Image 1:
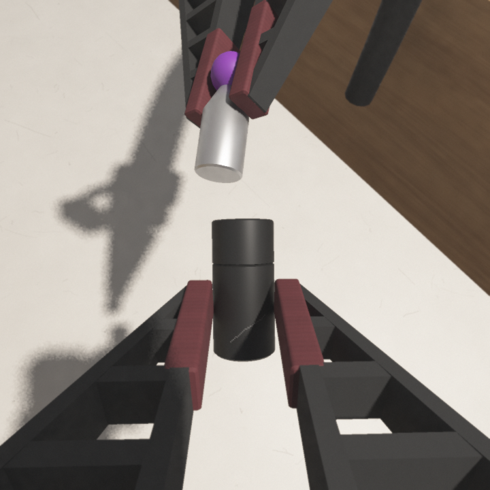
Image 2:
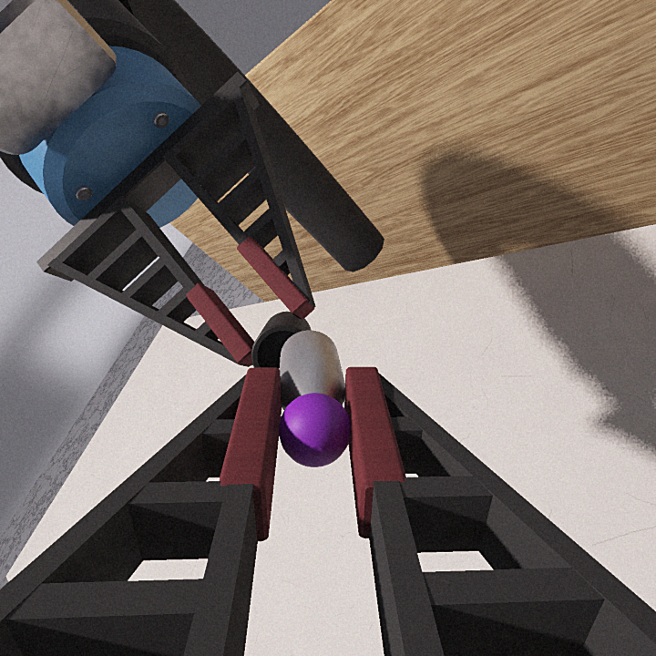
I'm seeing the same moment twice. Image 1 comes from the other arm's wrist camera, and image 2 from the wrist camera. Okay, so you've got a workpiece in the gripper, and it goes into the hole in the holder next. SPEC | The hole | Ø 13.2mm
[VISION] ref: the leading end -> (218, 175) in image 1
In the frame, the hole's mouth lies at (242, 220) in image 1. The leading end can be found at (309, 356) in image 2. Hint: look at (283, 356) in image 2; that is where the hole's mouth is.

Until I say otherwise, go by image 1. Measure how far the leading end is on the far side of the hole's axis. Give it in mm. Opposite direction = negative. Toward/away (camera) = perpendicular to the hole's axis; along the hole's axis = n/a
2.7
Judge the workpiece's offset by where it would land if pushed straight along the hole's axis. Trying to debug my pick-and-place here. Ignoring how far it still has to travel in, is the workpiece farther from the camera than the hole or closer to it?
Farther
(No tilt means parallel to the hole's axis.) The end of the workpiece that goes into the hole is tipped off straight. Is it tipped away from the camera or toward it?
toward
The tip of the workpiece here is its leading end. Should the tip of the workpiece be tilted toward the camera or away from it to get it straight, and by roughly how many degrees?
Away from the camera, 8.8°
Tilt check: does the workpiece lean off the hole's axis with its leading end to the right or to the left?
Left
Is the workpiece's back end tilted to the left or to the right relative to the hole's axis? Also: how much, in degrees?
Right, 7.5°
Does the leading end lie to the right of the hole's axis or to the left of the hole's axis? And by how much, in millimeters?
Left, 6.3 mm
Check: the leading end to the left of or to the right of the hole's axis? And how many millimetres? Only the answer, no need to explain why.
Left, 6.3 mm
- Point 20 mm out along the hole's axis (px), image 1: (241, 143)
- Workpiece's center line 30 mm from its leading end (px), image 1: (231, 74)
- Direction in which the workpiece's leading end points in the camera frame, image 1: [-0.11, 0.98, -0.15]
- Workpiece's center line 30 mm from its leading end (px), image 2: (315, 430)
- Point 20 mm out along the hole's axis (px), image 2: (279, 375)
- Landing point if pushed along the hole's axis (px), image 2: (308, 346)
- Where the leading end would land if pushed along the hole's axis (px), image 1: (218, 221)
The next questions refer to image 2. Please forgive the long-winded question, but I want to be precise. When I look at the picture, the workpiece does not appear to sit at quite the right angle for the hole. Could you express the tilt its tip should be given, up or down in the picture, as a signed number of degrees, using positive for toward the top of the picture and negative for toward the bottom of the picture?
-11.5°
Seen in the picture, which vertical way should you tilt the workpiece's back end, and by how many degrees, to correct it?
Up, 11.5°
